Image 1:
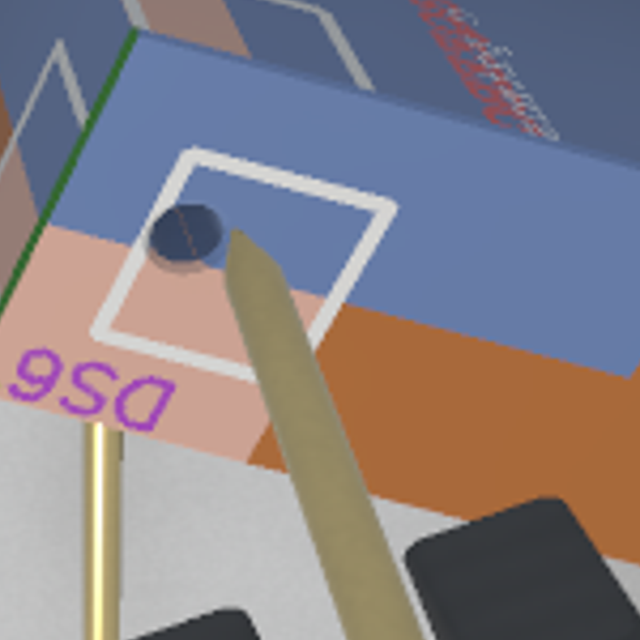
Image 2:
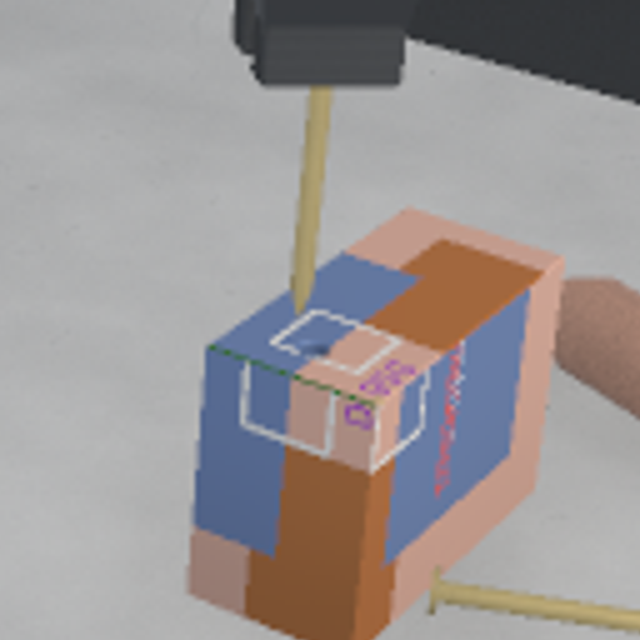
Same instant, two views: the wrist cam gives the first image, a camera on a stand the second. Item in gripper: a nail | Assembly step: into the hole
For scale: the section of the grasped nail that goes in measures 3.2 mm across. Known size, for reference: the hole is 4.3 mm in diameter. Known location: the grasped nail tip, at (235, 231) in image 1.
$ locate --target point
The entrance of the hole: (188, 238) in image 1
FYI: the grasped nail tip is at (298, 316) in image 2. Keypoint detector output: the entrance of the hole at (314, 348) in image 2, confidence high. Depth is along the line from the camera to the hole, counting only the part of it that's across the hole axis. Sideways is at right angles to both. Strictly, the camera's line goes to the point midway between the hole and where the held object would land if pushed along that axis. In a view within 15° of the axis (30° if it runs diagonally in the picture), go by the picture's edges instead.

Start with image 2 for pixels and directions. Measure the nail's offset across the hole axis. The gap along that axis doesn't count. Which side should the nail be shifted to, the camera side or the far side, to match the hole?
The camera side, 2 mm.

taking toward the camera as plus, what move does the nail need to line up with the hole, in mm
+2 mm

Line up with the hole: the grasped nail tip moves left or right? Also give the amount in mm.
3 mm right

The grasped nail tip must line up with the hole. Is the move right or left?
right

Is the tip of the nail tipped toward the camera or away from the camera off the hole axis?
away

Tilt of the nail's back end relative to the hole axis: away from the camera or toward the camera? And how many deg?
2° toward

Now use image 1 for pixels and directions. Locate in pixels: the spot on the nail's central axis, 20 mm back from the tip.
(315, 448)

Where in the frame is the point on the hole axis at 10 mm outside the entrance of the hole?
(225, 334)

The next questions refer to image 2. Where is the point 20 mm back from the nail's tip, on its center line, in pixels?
(311, 190)

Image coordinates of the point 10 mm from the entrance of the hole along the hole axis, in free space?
(320, 284)

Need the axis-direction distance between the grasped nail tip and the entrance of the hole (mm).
4

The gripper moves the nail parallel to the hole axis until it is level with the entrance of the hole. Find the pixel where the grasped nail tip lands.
(296, 339)

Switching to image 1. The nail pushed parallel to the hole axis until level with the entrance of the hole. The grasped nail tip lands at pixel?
(221, 197)

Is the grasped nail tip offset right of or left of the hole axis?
right
